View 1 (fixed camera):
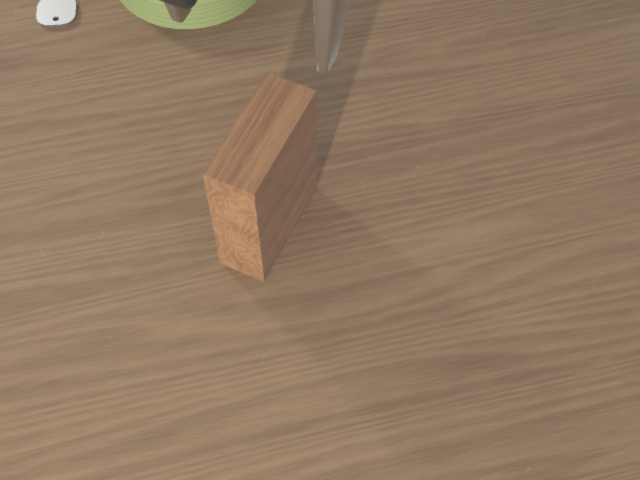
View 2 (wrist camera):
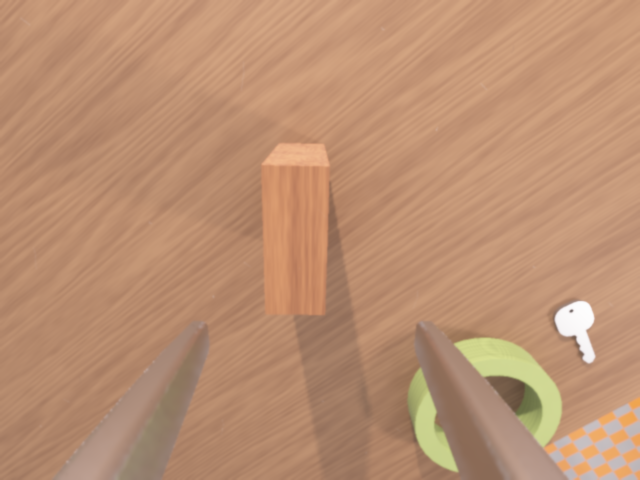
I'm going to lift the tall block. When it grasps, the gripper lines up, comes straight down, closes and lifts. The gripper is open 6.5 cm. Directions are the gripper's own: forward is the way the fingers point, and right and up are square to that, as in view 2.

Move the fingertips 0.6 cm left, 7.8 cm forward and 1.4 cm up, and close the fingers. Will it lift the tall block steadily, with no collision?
Yes.

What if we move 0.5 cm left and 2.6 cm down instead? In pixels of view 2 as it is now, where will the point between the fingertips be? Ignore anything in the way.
(296, 402)

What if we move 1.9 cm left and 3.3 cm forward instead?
(263, 287)
